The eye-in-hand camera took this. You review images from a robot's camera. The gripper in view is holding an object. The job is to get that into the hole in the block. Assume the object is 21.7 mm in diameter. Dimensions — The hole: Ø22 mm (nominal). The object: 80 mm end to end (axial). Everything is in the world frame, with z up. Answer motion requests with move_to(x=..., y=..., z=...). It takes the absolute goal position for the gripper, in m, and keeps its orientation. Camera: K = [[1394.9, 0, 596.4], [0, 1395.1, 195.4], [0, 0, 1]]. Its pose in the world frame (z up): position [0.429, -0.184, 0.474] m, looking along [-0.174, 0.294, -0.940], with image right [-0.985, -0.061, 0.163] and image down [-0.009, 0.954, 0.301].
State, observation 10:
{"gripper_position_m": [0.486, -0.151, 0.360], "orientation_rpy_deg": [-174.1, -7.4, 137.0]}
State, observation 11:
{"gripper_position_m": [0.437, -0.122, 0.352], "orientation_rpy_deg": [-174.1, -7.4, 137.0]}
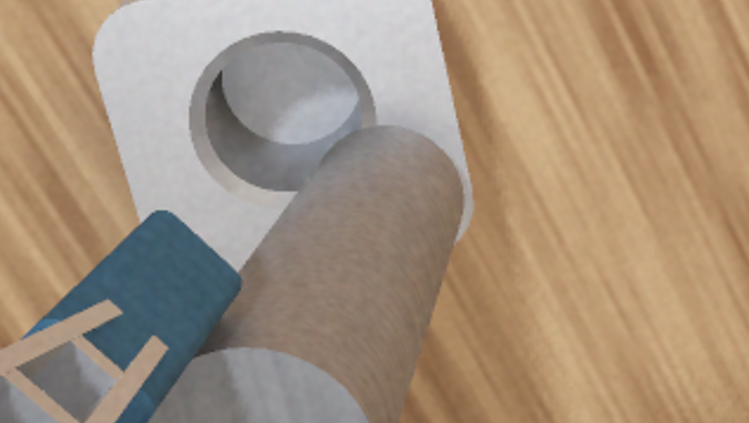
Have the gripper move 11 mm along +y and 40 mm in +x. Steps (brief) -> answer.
Now at [0.437, -0.122, 0.352]
Move by [0.040, 0.011, 0.000]
x: 0.437 + 0.040 = 0.477
y: -0.122 + 0.011 = -0.111
z: 0.352 + 0.000 = 0.352
Answer: move_to(x=0.477, y=-0.111, z=0.352)

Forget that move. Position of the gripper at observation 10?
[0.486, -0.151, 0.360]

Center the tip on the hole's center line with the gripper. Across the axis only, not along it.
move_to(x=0.452, y=-0.132, z=0.352)
